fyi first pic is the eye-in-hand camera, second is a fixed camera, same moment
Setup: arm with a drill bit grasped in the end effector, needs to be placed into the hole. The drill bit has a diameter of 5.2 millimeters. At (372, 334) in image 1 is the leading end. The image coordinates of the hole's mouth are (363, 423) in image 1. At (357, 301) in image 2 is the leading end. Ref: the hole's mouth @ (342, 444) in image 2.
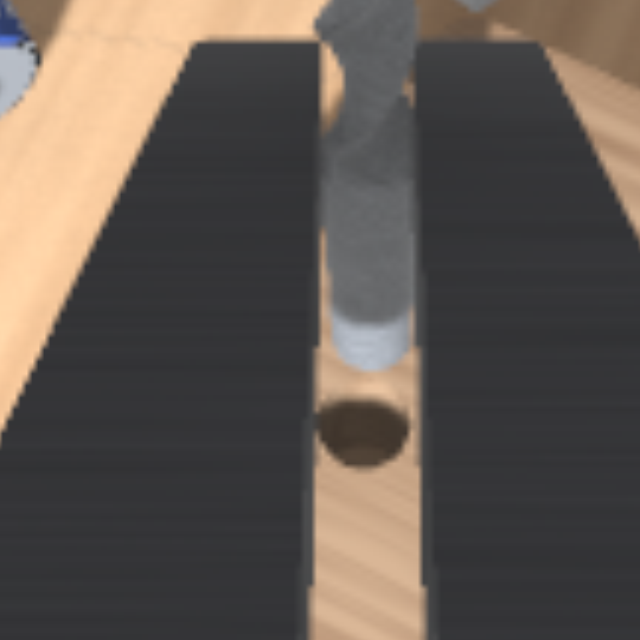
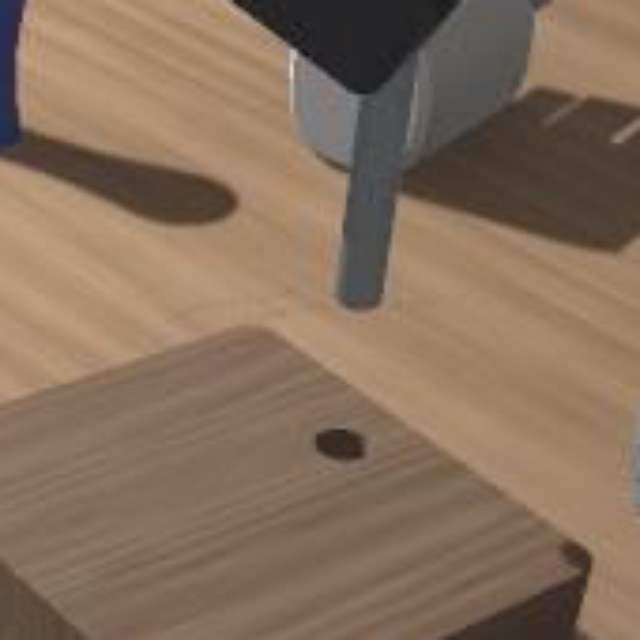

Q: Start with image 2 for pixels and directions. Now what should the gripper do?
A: It's lined up and straight, so slide it straight in.
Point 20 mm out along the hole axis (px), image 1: (362, 318)
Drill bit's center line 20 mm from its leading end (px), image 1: (369, 205)
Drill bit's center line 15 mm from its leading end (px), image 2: (376, 165)
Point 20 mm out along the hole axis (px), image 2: (364, 283)
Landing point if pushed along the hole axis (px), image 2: (337, 446)
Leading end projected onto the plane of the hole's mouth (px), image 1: (372, 427)
